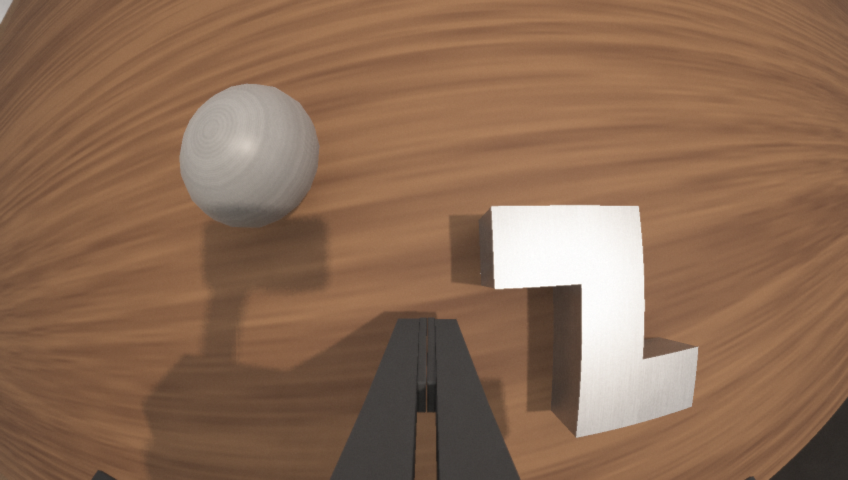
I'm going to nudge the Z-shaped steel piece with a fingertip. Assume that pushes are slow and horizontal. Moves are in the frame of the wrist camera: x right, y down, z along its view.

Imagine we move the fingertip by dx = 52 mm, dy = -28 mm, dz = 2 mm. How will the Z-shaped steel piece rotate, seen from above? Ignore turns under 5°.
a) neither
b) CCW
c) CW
c
